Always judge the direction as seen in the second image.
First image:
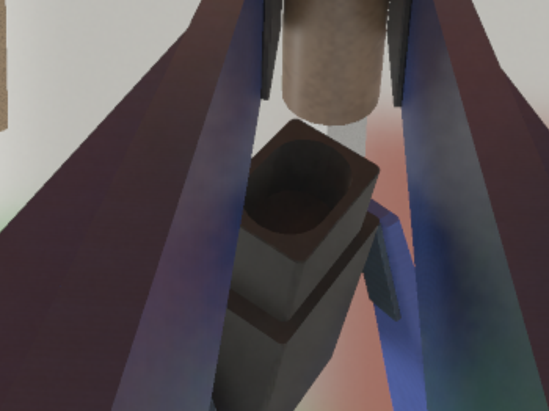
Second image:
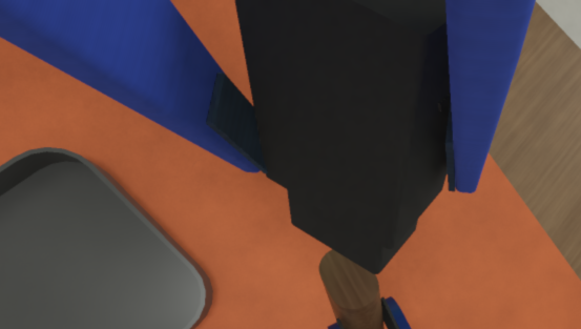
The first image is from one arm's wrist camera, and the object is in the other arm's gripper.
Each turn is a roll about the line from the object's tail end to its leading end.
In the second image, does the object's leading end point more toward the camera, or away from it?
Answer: away

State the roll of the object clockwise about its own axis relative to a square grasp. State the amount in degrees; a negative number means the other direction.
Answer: 23
